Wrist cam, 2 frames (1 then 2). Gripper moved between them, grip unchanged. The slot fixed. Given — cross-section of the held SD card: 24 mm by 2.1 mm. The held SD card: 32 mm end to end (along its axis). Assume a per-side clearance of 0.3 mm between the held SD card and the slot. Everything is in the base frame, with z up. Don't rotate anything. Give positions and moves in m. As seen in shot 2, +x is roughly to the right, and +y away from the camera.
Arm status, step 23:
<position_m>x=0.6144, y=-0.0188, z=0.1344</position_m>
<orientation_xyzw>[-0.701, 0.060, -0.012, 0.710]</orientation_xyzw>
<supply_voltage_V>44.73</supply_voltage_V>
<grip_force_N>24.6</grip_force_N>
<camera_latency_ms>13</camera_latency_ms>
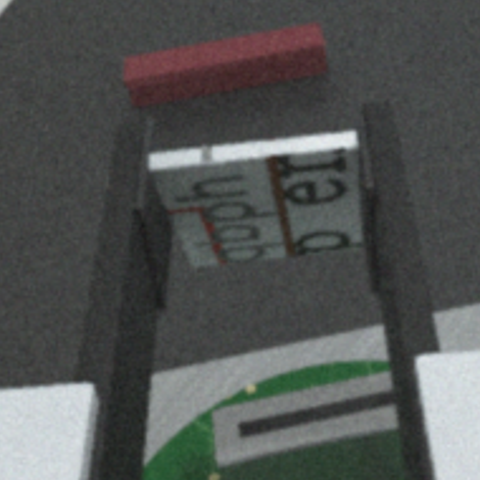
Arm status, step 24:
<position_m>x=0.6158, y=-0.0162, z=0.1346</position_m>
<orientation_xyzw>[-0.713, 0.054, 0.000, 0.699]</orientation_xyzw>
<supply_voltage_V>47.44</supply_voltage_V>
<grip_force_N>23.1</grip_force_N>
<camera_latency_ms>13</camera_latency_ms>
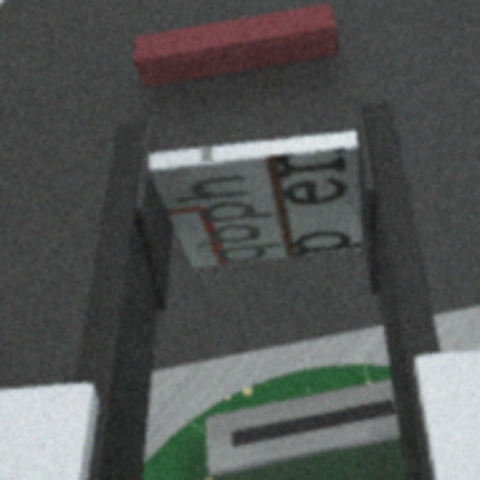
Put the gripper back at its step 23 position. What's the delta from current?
x=-0.0014, y=-0.0026, z=-0.0002
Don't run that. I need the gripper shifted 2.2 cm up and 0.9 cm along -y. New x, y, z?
x=0.6158, y=-0.0252, z=0.1566
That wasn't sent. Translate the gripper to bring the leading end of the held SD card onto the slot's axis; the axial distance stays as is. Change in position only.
x=0.0002, y=-0.0113, z=0.0000
